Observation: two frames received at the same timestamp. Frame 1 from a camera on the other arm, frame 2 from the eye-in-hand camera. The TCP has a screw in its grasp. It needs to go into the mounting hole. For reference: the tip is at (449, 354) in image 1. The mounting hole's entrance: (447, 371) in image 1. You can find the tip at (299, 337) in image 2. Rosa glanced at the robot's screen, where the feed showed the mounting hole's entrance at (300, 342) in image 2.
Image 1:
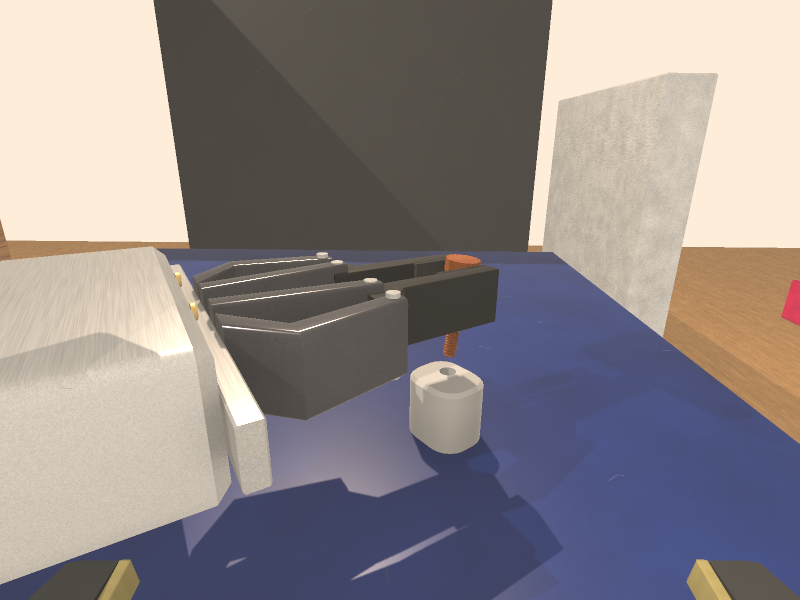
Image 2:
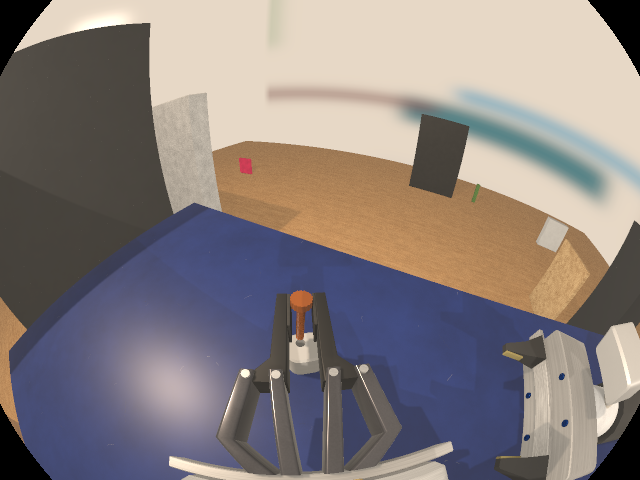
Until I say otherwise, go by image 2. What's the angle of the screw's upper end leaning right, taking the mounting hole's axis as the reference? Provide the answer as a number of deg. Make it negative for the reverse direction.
3

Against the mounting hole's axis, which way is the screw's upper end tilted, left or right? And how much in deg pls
right, 3°

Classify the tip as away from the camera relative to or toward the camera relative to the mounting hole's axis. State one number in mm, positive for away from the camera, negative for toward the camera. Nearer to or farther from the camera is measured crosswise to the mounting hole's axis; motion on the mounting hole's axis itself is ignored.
1

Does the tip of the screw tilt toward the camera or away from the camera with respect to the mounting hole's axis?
toward
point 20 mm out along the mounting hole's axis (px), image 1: (449, 329)
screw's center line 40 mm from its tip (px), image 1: (462, 267)
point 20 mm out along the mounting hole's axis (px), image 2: (299, 329)
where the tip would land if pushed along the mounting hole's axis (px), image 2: (300, 342)
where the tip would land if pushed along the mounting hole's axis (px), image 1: (448, 370)

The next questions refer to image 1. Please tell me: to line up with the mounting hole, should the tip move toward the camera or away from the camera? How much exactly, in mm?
0 mm
